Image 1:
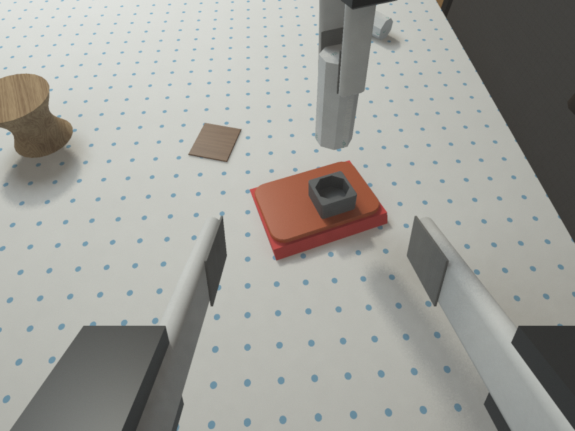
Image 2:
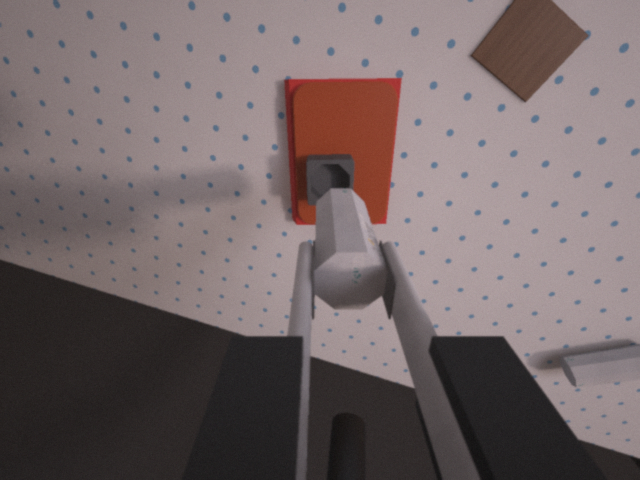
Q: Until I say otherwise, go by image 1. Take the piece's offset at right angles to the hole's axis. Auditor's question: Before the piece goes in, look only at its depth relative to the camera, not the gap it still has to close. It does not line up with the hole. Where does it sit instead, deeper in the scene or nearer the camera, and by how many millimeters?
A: Deeper in the scene, 3 mm
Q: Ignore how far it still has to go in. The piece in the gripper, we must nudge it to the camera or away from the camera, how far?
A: To the camera, 3 mm.
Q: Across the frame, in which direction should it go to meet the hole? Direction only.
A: right
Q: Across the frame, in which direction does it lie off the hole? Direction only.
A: left
